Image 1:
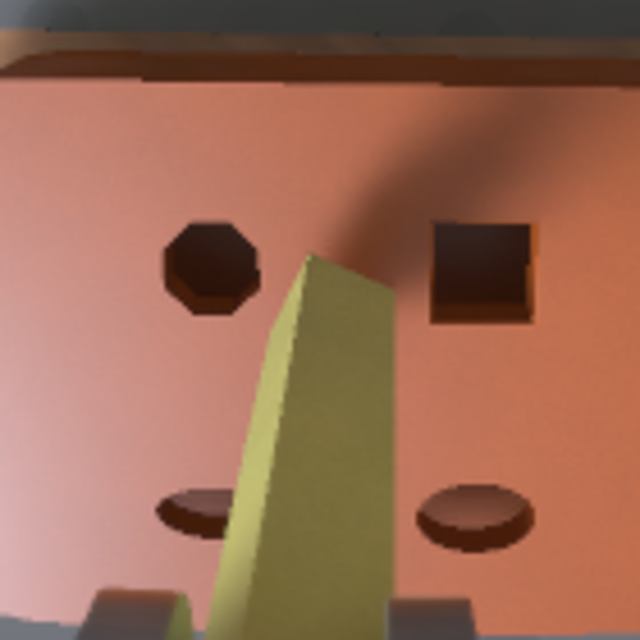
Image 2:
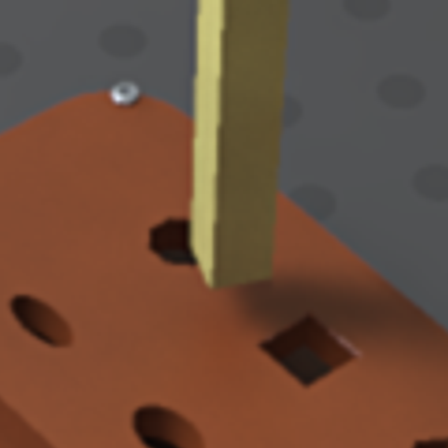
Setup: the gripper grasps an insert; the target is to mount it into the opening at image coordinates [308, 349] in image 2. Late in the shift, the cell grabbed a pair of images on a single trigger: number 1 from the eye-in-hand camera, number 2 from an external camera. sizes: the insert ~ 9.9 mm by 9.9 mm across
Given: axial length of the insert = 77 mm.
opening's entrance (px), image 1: (484, 273)
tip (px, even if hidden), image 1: (332, 310)
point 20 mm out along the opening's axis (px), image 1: (498, 326)
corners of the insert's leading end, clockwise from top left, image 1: (311, 256), (390, 291), (353, 364), (275, 329)
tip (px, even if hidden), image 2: (231, 263)
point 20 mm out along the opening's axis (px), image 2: (323, 256)
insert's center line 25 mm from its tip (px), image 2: (237, 145)
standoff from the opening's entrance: 7.2 mm
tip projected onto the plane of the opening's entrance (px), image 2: (227, 296)
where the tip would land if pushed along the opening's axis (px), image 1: (334, 292)
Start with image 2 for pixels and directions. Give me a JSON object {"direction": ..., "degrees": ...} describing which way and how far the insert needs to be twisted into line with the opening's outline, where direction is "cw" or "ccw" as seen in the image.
{"direction": "ccw", "degrees": 24}
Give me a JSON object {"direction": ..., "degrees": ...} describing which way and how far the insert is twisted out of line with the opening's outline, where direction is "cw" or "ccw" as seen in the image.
{"direction": "cw", "degrees": 24}
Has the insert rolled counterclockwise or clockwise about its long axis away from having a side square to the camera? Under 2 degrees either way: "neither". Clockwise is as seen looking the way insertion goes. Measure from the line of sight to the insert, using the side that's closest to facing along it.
counterclockwise
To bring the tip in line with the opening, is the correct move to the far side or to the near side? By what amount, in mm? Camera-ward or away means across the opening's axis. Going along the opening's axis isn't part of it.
near side, 9.1 mm
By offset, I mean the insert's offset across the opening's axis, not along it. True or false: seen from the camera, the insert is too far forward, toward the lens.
False
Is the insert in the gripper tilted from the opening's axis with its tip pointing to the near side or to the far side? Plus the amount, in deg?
far side, 2 degrees
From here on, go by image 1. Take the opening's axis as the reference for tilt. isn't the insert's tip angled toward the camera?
yes
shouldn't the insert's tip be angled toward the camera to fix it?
no
